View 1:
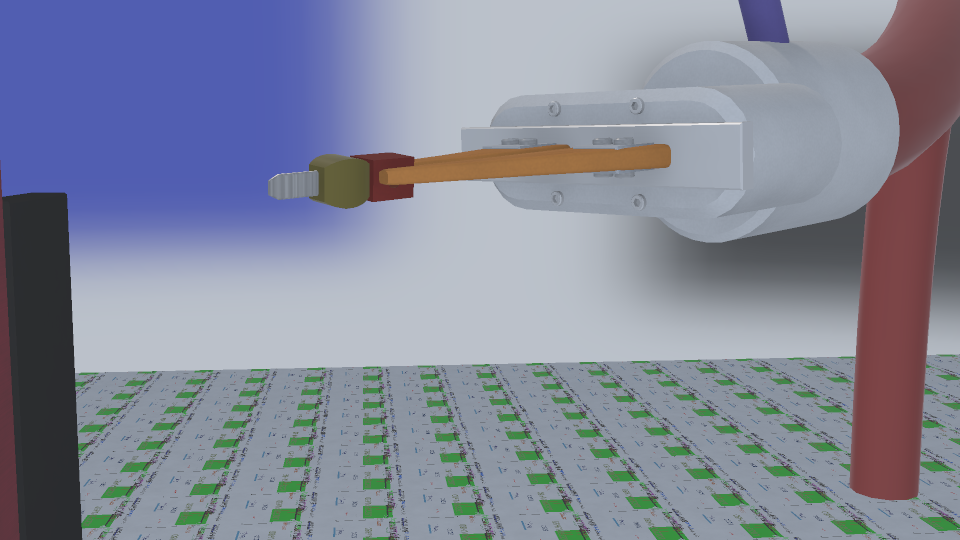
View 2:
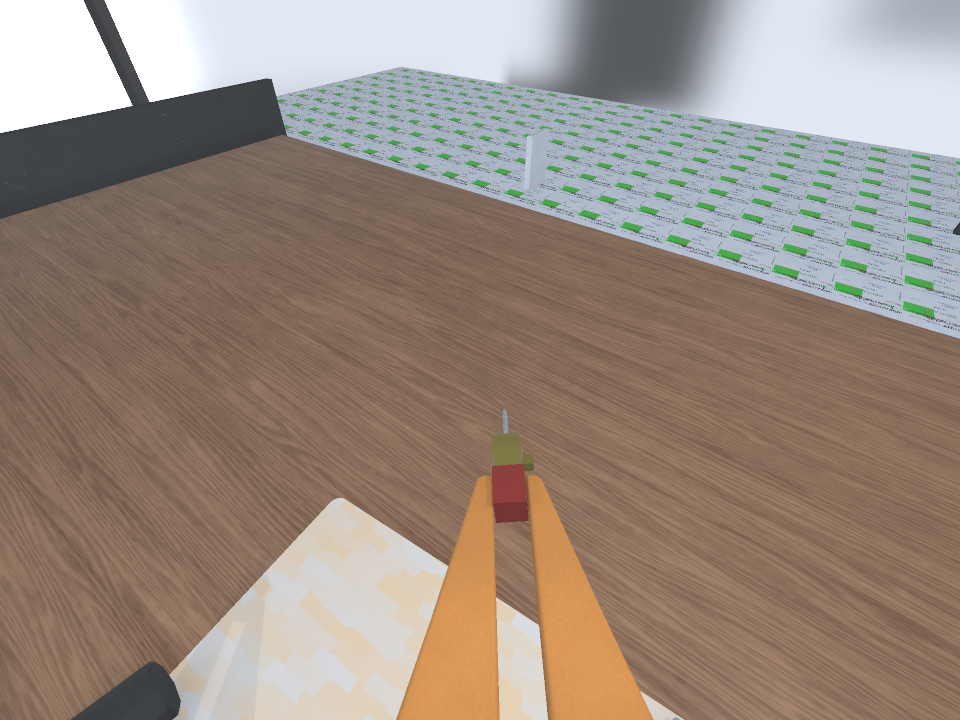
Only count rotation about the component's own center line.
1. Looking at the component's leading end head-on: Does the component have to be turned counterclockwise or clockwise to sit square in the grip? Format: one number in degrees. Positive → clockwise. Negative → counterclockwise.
-7
